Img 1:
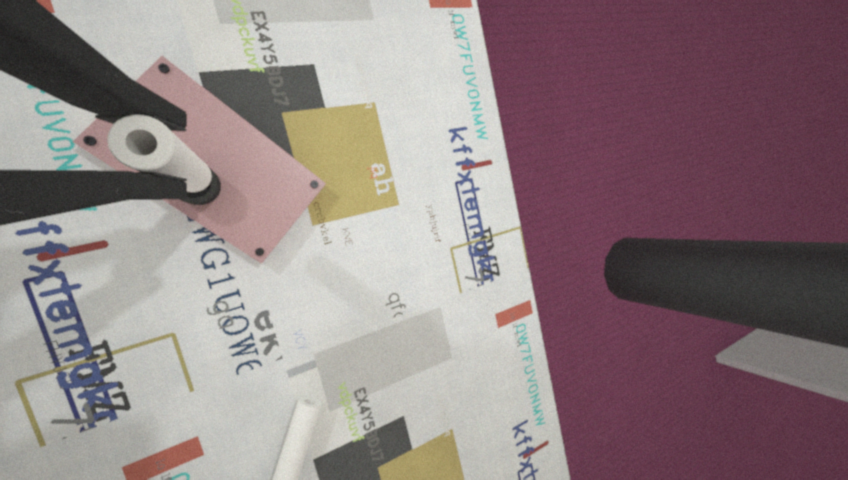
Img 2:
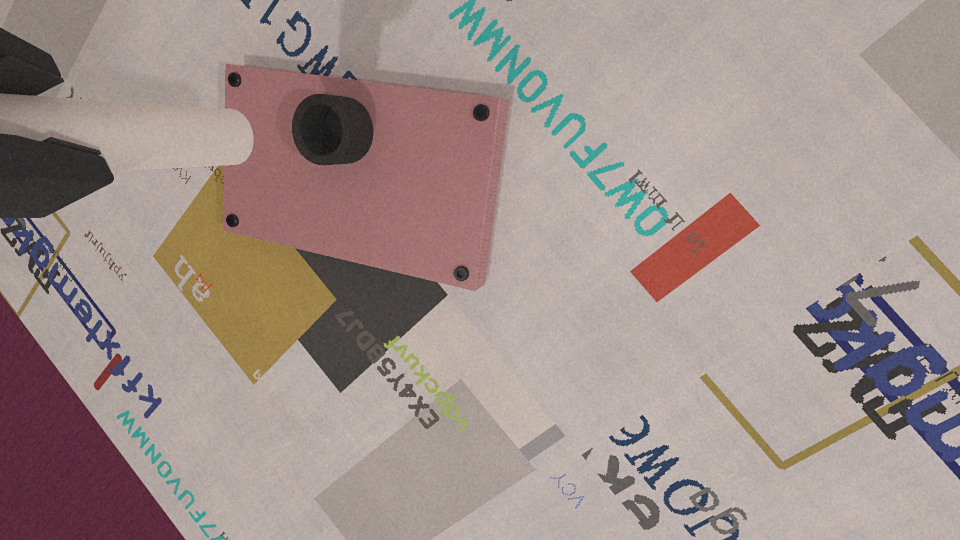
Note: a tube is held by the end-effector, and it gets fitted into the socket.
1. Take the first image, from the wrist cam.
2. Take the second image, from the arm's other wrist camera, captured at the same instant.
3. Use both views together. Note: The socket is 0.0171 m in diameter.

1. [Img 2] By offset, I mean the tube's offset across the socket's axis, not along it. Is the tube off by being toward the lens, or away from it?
Away from the lens, 4.8 mm.
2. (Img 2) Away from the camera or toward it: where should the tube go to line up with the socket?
Toward it
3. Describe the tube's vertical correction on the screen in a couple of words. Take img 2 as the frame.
Move it up
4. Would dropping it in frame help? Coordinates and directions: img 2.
No
